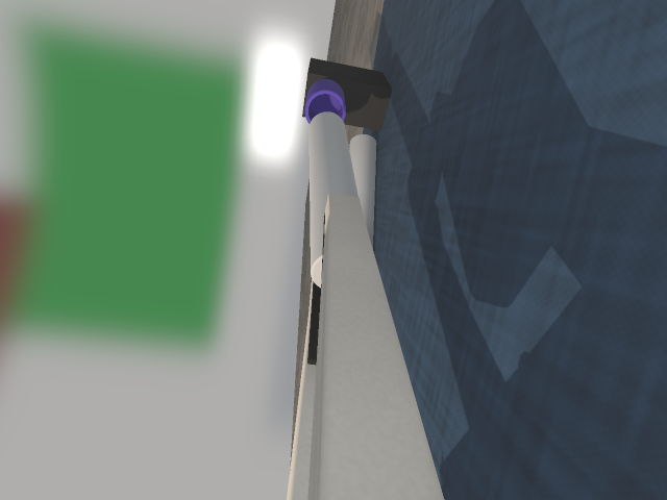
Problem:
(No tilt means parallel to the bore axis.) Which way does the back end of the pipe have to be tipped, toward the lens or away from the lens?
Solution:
Toward the lens

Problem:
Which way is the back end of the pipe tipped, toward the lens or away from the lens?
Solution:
Away from the lens

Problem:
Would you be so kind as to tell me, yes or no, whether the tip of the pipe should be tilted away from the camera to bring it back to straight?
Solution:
Yes

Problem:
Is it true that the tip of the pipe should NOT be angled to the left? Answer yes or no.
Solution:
yes

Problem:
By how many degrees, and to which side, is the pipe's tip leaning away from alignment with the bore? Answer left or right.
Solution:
2.5 degrees, left

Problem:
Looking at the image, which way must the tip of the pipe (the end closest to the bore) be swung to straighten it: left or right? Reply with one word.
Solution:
right
